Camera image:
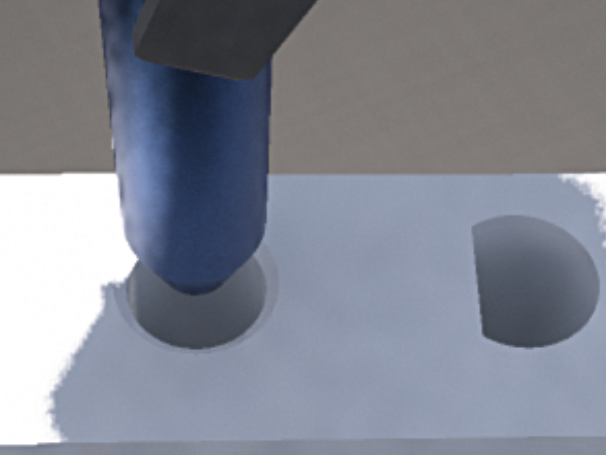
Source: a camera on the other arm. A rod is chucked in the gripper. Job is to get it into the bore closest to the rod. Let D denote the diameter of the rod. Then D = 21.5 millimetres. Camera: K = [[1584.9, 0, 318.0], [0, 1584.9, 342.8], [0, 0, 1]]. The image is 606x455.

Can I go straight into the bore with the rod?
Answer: Yes. It's lined up and straight, so slide it straight in.
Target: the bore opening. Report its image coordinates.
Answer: (196, 282)
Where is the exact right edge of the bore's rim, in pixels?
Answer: (266, 279)
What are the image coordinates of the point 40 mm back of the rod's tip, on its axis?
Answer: (190, 102)
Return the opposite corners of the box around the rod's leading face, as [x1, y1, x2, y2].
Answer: [161, 237, 229, 295]
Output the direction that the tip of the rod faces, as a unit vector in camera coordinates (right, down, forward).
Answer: [-0.05, 0.50, 0.86]
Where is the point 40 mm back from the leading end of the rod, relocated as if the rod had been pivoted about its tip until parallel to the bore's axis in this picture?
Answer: (190, 102)
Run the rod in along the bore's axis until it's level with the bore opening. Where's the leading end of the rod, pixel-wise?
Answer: (196, 281)
